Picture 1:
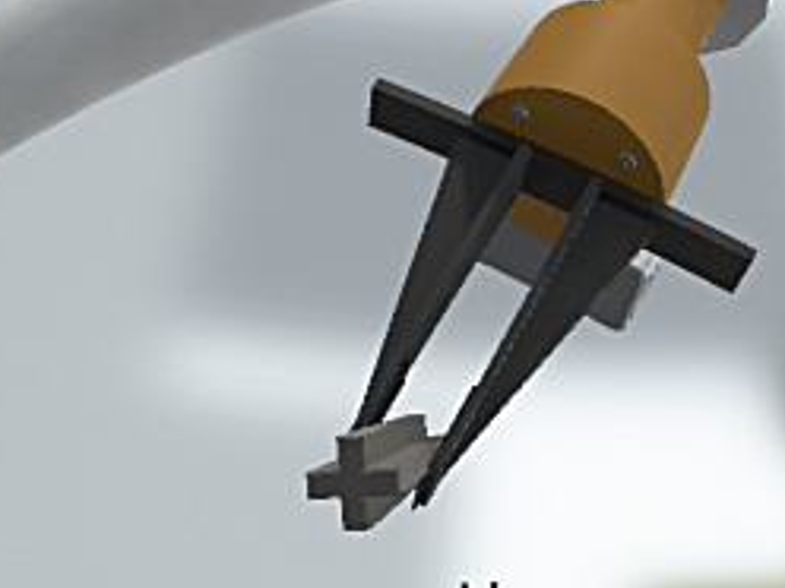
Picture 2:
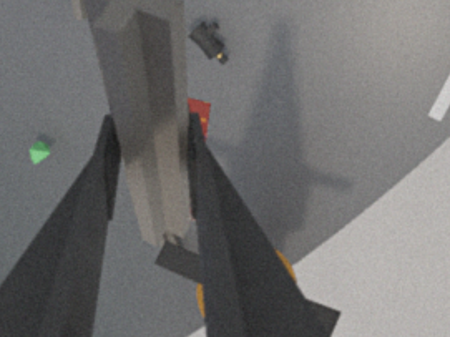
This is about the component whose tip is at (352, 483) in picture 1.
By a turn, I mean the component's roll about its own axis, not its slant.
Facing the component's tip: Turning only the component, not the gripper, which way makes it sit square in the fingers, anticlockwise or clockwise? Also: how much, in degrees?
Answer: 29° clockwise
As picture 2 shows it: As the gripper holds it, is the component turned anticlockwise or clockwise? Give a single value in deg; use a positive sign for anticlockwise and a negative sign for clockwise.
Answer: -29
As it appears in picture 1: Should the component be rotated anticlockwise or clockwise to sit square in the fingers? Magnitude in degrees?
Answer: 29° clockwise
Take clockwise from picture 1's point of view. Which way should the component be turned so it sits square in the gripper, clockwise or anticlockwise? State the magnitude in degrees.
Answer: 29° clockwise
